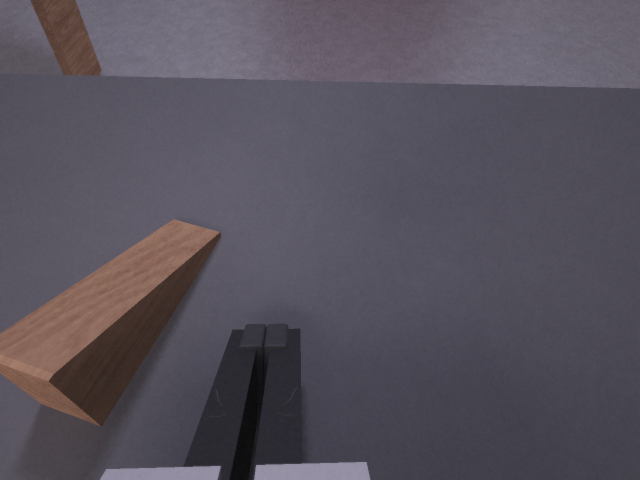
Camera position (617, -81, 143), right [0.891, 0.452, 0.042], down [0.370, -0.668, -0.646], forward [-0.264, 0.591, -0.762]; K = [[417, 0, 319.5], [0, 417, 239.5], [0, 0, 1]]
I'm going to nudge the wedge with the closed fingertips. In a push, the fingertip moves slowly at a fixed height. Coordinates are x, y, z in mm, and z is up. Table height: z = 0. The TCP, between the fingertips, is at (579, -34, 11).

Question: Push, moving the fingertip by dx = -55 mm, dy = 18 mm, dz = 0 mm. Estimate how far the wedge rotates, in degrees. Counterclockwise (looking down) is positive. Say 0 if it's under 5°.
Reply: 20
